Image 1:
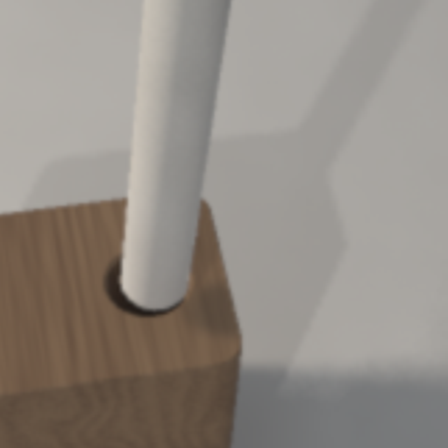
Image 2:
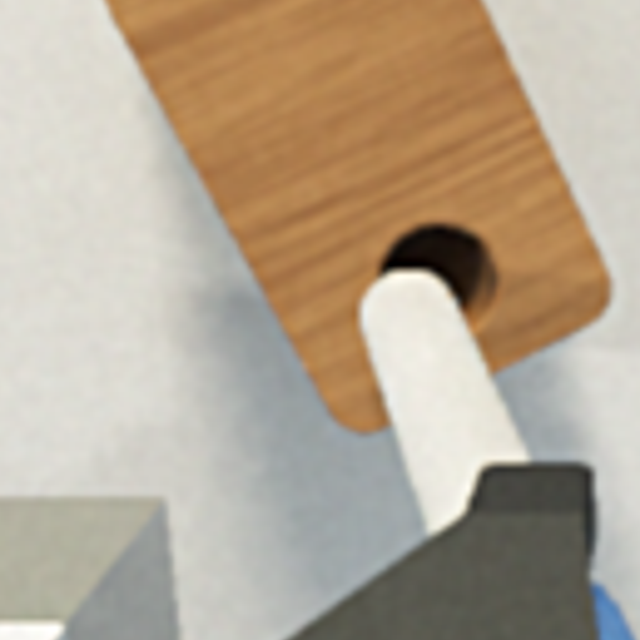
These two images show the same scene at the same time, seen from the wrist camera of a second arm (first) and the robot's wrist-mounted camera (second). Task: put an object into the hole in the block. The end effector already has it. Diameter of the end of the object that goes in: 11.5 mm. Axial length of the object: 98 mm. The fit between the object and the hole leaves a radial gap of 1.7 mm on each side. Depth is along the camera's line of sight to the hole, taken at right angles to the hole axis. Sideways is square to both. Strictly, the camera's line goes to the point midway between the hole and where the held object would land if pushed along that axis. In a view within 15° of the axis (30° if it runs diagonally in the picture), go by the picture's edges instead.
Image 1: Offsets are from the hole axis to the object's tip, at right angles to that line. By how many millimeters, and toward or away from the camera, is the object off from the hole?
5.2 mm toward the camera.
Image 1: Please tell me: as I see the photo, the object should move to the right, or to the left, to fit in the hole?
To the left
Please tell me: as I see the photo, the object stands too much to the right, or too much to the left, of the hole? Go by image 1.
Too much to the right
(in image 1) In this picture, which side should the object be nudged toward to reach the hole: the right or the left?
It should be nudged toward the left.
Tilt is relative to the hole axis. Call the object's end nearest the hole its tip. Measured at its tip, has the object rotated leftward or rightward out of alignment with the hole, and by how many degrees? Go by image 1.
Leftward, 4°
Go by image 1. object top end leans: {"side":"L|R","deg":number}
{"side":"R","deg":4}
